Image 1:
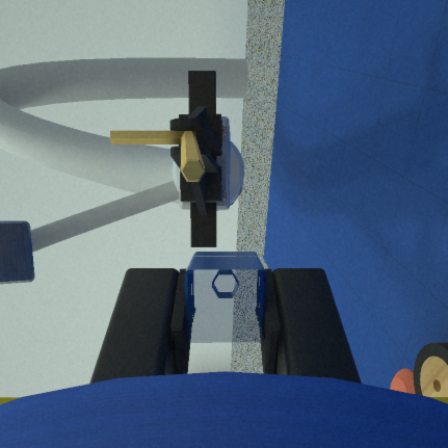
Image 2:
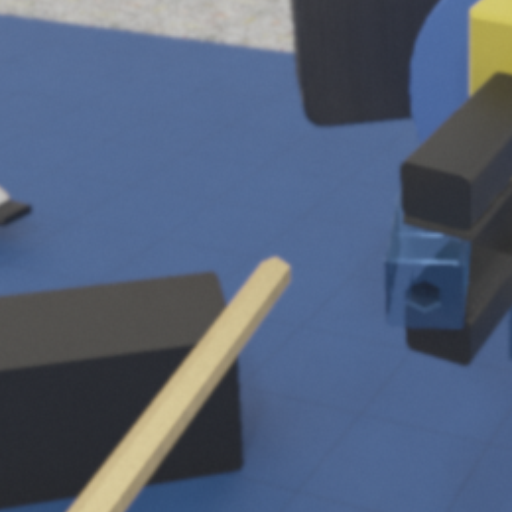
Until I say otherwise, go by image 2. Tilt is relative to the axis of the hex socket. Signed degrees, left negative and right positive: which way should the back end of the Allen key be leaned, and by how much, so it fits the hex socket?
+11°
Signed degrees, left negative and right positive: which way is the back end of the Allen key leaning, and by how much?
-11°
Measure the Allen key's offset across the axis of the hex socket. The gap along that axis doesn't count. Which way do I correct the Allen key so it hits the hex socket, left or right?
right
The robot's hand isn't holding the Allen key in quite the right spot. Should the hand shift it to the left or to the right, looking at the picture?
It should shift it to the right.
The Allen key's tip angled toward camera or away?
away
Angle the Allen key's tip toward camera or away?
toward
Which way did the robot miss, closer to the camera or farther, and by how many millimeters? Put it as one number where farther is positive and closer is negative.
-1 mm
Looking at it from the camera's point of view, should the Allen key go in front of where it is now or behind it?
behind
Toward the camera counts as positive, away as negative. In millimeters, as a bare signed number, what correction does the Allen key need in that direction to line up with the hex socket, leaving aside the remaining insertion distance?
-1
